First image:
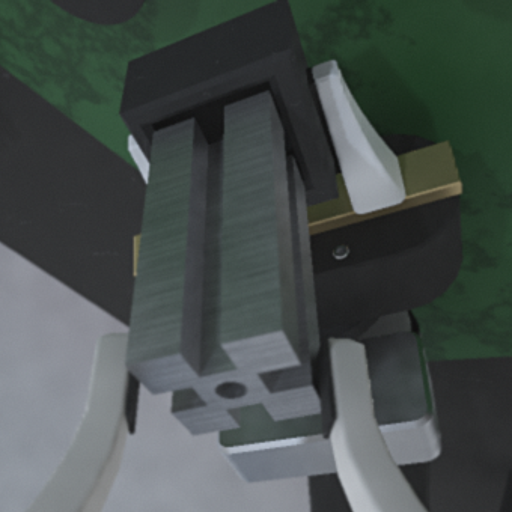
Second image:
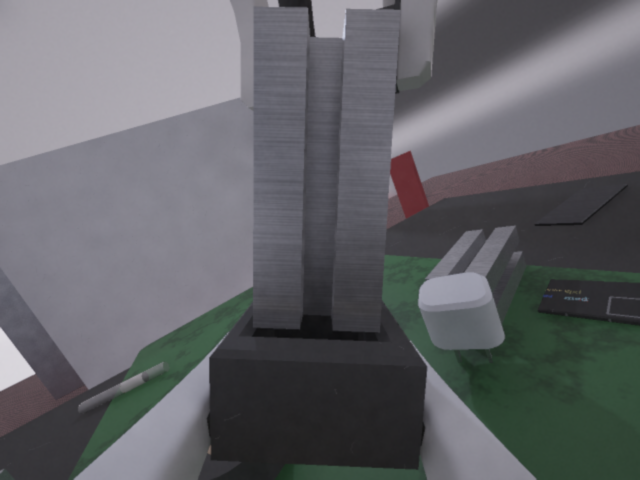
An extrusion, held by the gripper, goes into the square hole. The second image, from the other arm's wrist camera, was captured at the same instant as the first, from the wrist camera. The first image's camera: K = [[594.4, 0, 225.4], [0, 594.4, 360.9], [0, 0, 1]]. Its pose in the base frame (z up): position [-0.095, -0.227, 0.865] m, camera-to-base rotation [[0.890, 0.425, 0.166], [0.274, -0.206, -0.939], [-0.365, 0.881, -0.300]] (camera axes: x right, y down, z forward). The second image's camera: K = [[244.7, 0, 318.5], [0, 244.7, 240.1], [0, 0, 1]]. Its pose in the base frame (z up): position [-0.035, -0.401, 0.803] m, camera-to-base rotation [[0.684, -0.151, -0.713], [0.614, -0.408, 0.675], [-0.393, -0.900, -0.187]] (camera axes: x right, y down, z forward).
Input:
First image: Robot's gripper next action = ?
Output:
It's lined up and straight, so push it straight in.
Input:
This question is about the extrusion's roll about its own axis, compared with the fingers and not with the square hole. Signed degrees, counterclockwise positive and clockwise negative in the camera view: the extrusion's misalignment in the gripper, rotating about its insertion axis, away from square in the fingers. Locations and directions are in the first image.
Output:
24°
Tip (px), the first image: (232, 160)
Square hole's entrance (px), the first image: (231, 158)
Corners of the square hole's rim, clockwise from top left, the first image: (150, 129), (269, 85), (305, 185), (201, 217)
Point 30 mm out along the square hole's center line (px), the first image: (230, 241)
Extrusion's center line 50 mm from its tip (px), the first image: (231, 313)
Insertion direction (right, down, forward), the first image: [0.01, -0.83, 0.56]
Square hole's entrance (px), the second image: (316, 309)
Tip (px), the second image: (317, 305)
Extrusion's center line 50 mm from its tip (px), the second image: (323, 130)
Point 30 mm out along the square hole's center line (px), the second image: (319, 207)
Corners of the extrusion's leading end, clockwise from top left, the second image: (276, 288), (360, 291), (379, 332), (253, 327)
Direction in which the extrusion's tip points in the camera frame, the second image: [-0.03, 0.99, 0.11]
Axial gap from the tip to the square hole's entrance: 1.0 mm
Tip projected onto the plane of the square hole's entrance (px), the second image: (317, 309)
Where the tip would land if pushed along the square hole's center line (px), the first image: (232, 158)
